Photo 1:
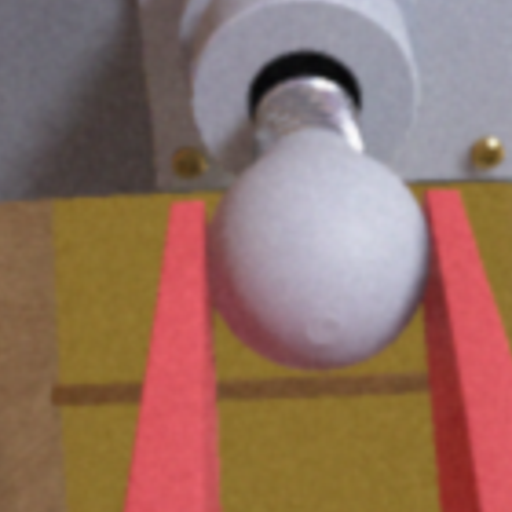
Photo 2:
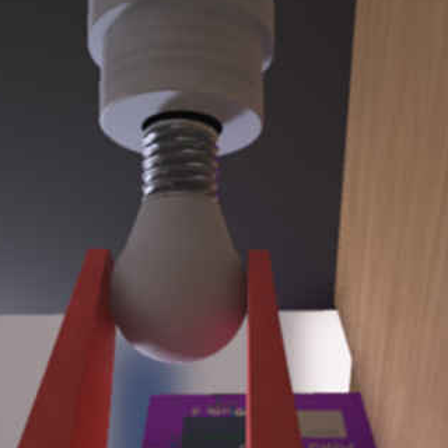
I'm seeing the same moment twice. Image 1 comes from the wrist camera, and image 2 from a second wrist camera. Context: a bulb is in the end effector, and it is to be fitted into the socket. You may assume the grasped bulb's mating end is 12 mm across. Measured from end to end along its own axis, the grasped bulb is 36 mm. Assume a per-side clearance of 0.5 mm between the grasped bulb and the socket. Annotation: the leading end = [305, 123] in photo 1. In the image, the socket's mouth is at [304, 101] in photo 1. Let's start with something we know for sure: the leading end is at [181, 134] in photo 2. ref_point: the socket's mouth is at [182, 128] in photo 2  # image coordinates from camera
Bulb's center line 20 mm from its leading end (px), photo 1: [314, 225]
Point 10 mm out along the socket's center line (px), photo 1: [307, 147]
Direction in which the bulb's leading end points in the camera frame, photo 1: [-0.04, -0.63, 0.78]
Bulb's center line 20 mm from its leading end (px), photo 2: [180, 259]
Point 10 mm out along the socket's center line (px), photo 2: [182, 189]
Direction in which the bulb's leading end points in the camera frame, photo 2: [0.00, -0.99, 0.14]
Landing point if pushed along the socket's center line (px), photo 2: [181, 123]
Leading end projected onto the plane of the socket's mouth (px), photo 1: [305, 115]
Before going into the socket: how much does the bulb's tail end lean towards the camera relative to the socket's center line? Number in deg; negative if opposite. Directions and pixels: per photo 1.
0
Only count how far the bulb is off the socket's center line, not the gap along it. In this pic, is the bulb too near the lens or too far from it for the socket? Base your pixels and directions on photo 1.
Too far
